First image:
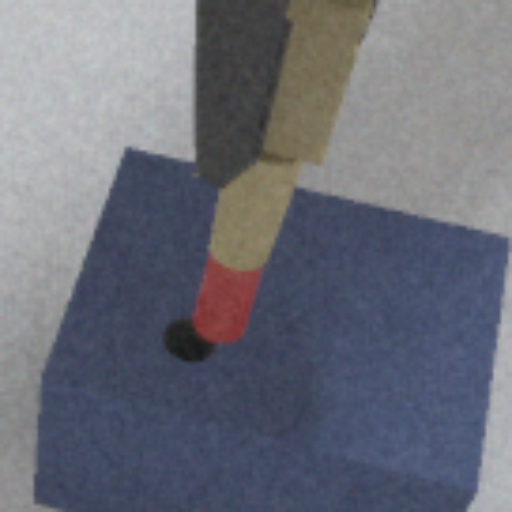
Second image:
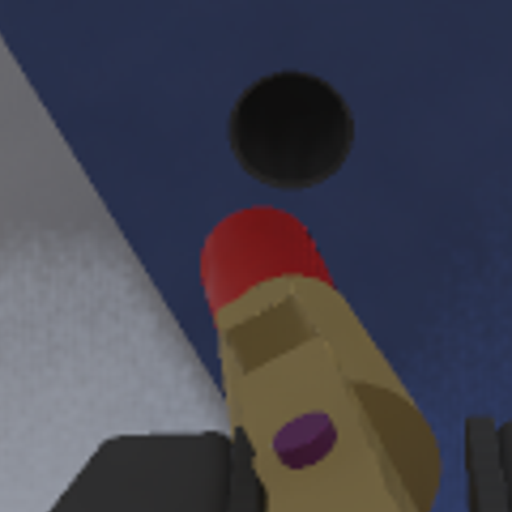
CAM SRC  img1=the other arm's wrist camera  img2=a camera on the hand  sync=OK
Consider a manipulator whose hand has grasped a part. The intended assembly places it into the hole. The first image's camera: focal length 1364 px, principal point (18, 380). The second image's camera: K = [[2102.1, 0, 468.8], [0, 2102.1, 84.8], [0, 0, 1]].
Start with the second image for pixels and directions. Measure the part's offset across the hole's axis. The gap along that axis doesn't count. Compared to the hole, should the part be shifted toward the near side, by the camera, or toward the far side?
Toward the near side, 5.9 mm.
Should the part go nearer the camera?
Yes
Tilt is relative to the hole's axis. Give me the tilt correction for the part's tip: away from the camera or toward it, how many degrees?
Toward the camera, 4.1°
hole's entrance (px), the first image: (190, 339)
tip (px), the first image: (217, 325)
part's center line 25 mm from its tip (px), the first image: (253, 199)
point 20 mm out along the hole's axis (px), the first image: (206, 261)
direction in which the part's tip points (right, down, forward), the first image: [-0.09, 0.69, 0.72]
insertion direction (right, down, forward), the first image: [-0.02, 0.57, 0.82]
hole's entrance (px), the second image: (291, 130)
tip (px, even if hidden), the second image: (258, 261)
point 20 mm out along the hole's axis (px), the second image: (285, 232)
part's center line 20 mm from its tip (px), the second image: (299, 369)
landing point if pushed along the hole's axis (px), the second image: (263, 203)
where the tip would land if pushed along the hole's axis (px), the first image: (208, 367)
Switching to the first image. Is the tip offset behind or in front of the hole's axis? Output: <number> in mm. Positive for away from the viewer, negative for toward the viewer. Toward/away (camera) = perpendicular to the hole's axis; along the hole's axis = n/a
-4.7
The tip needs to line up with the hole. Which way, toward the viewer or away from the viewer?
away
